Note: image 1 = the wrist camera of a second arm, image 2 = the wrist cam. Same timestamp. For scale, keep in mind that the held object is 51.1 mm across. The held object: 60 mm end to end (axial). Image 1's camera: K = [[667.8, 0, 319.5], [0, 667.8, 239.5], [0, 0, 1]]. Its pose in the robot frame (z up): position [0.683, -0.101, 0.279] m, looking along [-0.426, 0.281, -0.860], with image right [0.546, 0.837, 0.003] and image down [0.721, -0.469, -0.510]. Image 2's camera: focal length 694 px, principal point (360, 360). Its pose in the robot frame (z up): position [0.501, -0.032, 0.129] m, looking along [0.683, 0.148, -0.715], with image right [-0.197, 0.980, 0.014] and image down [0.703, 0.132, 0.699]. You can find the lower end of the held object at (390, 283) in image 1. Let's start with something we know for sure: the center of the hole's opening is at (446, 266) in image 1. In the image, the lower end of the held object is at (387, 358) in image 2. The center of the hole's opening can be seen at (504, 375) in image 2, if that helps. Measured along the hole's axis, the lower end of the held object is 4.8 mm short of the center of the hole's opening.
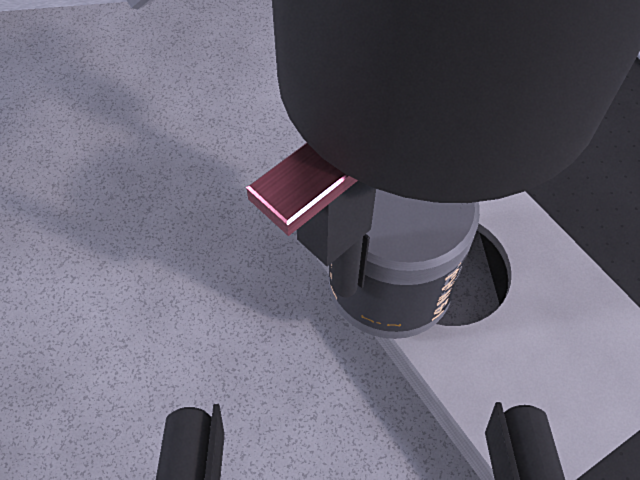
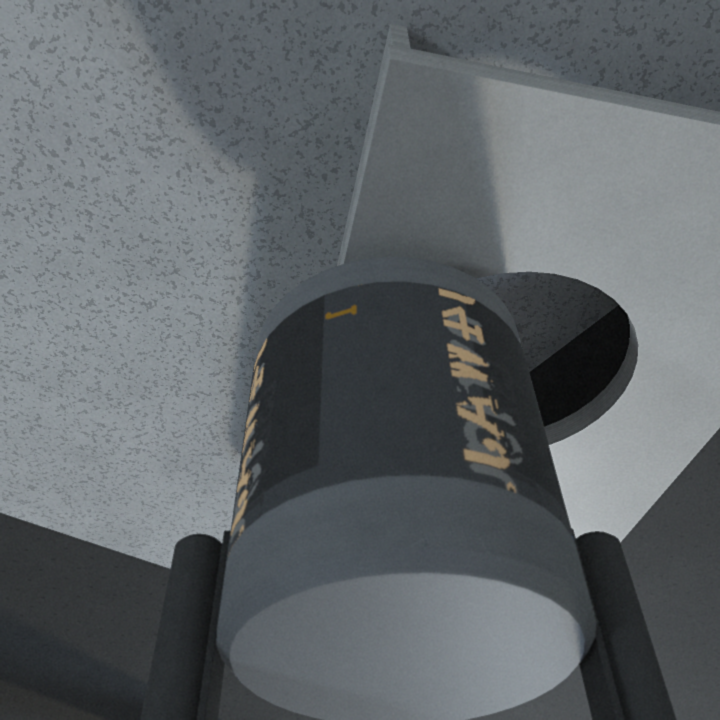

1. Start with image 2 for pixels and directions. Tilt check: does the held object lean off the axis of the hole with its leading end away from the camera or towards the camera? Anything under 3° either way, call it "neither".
neither
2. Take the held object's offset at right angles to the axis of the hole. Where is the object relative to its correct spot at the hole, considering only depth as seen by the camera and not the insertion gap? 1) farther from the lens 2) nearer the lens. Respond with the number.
2
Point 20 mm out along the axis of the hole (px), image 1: (455, 243)
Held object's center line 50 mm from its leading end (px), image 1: (402, 217)
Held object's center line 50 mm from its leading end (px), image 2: (401, 595)
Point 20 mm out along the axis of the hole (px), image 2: (521, 450)
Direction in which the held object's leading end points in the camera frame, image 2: [-0.01, -0.69, 0.72]
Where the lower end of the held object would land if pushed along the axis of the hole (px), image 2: (386, 341)
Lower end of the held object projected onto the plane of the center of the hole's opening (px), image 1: (389, 288)
